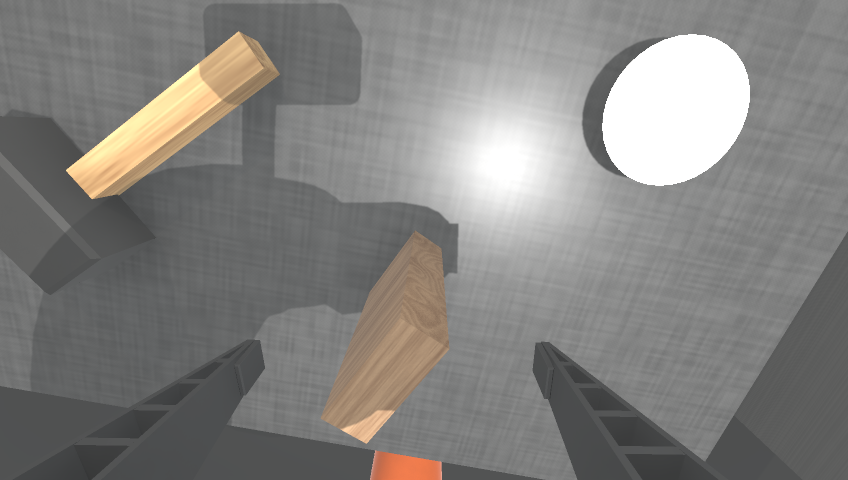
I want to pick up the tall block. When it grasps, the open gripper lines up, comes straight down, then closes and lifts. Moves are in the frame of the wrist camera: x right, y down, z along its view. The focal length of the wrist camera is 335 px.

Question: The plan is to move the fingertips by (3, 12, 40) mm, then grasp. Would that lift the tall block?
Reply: Yes

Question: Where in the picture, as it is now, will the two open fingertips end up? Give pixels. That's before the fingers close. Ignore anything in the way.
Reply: (305, 350) and (513, 352)

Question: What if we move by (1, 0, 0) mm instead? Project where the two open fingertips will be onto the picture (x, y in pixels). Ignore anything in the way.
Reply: (266, 353) and (536, 356)

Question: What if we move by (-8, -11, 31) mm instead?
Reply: (277, 311) and (497, 312)
